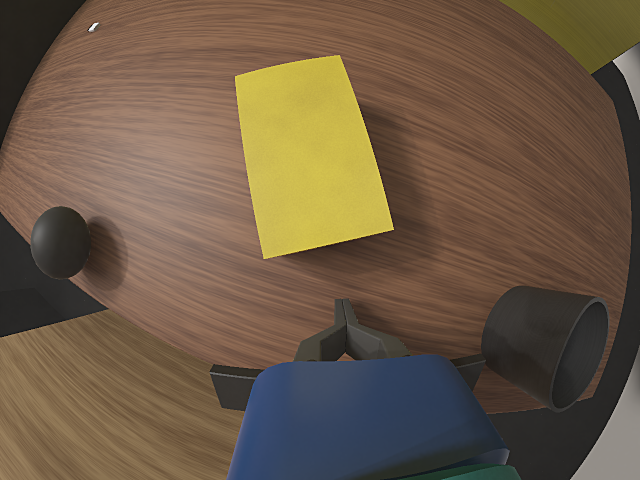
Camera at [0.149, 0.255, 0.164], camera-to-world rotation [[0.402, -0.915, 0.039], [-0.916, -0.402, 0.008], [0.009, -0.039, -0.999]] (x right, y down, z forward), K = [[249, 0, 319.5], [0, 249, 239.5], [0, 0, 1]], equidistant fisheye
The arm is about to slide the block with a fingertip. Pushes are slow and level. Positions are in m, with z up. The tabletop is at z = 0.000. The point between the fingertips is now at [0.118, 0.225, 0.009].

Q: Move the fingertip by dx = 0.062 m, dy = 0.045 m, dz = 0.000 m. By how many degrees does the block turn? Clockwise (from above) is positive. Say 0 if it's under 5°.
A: 0
